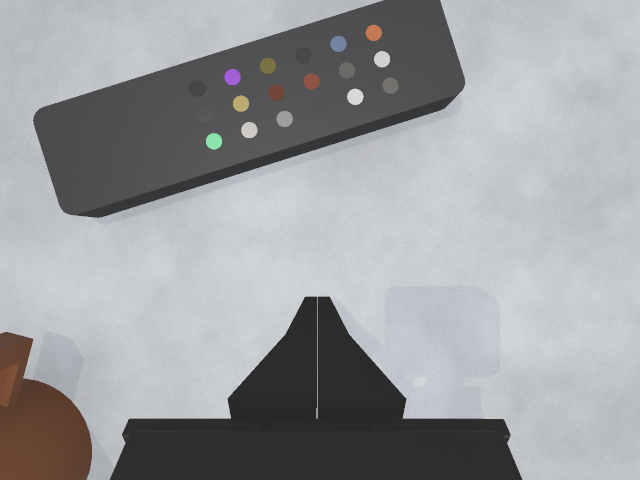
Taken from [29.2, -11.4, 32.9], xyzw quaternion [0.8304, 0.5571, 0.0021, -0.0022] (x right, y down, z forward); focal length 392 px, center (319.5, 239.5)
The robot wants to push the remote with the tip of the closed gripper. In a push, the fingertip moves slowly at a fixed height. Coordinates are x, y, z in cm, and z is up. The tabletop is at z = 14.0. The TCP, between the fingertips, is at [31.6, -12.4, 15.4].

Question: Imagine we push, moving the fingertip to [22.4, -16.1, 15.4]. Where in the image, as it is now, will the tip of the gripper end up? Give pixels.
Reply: [161, 140]

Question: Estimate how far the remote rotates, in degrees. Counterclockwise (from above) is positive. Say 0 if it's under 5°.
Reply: -14
